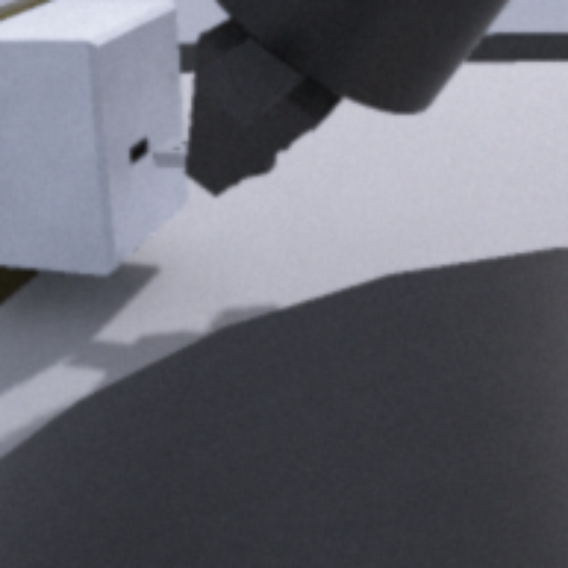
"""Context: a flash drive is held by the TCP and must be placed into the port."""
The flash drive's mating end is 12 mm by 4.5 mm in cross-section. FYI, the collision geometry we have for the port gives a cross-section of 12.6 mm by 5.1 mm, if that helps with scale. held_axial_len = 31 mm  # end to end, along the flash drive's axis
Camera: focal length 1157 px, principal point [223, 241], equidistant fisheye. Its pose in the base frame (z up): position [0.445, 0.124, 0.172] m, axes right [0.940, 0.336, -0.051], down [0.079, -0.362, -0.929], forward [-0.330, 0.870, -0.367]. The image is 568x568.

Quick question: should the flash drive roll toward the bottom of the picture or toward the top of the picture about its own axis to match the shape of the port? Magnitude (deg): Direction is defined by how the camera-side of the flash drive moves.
Hard to tell from this view: probably between 5° up and 27° down. A closer look or another angle would help.
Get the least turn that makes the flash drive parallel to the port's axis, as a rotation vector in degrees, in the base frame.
[0, 0, 0]
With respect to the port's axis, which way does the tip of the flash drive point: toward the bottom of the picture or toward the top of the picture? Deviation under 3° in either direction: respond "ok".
ok
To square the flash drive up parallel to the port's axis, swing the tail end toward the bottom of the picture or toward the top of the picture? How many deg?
0°
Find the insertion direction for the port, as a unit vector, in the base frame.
[-1.00, 0.00, 0.00]
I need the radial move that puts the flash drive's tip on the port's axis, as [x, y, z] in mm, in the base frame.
[0.0, -0.1, 0.3]
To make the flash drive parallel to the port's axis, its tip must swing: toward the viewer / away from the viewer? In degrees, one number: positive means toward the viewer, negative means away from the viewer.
0
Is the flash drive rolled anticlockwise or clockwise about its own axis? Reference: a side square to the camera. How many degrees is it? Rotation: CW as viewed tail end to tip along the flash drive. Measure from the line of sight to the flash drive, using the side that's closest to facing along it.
Unclear from this view: somewhere between 2° clockwise and 30° anticlockwise. A closer look or another angle would help.
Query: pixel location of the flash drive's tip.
[161, 152]
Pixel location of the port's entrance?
[139, 150]
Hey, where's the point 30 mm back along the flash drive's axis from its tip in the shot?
[266, 158]
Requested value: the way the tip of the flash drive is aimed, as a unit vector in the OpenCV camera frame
[-0.94, -0.08, 0.33]
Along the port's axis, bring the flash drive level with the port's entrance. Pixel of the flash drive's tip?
[139, 151]
